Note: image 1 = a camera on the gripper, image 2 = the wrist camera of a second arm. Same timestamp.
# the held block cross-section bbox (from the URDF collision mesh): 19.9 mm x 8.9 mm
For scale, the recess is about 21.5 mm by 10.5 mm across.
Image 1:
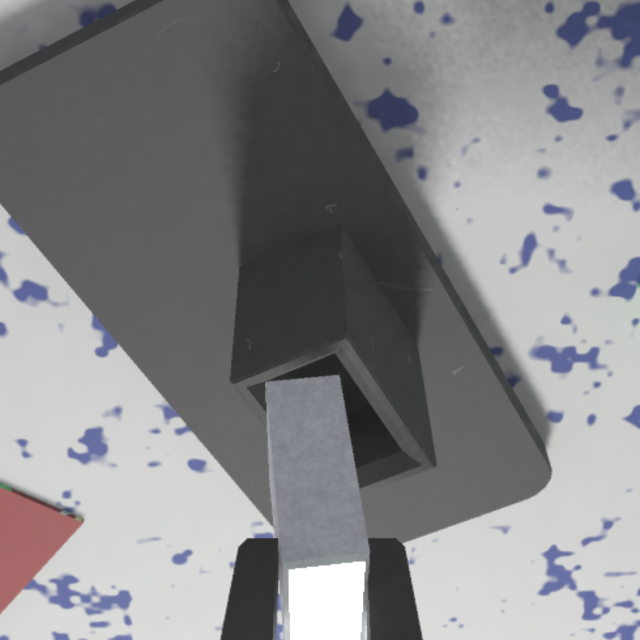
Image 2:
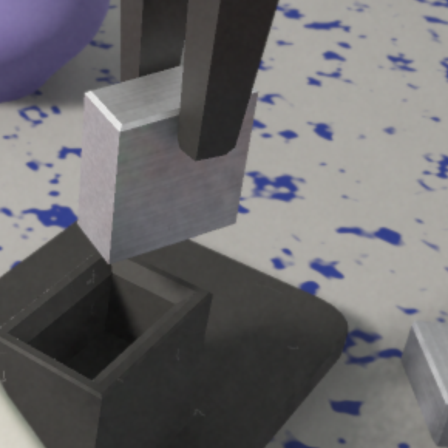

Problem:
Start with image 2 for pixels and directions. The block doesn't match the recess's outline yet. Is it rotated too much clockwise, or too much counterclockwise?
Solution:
It's rotated too much clockwise.
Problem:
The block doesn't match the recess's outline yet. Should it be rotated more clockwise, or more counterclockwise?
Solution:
It should be rotated more counterclockwise.
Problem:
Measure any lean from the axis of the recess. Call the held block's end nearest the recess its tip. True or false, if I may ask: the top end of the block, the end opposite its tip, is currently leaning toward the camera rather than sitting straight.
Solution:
True
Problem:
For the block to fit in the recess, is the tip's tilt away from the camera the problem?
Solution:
Yes
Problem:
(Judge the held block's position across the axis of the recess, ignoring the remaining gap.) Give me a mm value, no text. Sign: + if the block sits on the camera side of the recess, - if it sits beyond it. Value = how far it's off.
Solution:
-10
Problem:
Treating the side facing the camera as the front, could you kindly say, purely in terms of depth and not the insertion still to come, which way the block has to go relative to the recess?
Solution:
Toward the front
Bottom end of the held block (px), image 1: x=302, y=426
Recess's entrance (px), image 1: x=337, y=427
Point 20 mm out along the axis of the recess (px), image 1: x=343, y=552
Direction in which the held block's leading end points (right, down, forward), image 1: [-0.12, -0.60, 0.79]
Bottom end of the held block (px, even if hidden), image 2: x=155, y=226
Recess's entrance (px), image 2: x=104, y=312
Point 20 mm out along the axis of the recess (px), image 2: x=120, y=191
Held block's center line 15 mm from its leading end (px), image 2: x=165, y=143
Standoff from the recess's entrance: 9 mm
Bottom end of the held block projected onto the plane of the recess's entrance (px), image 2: x=147, y=277
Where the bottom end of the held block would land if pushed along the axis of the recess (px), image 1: x=302, y=375
